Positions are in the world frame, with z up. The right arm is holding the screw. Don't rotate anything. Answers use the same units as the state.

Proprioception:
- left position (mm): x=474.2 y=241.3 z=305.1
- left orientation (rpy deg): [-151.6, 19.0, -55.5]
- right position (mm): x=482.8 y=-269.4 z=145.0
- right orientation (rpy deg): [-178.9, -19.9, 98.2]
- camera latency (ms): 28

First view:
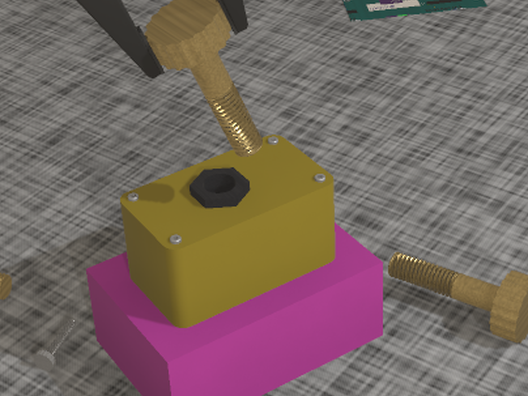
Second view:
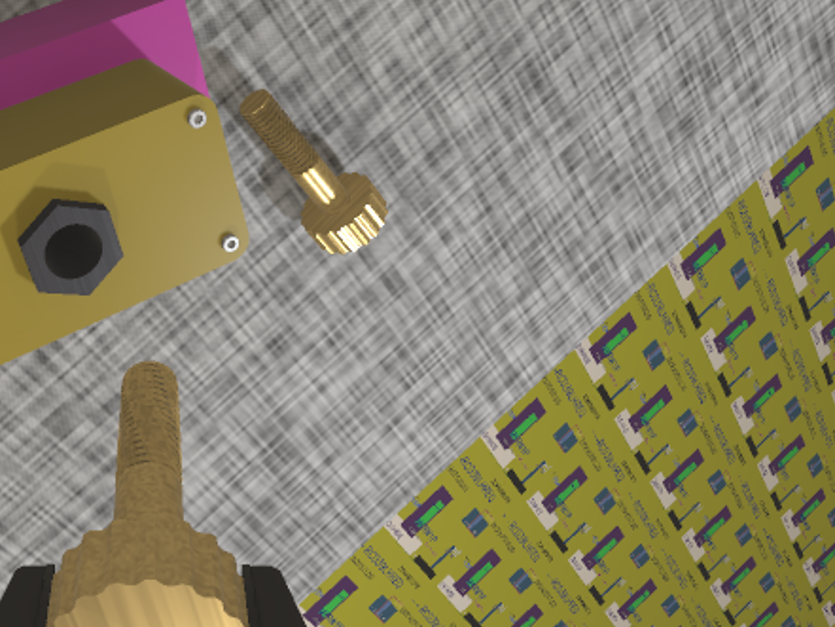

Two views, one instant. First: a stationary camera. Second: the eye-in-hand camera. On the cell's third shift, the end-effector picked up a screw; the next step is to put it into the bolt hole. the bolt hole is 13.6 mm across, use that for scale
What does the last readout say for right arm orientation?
[-178.9, -19.9, 98.2]

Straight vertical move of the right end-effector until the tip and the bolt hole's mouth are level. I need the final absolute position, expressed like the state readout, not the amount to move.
x=482.8 y=-269.4 z=117.4
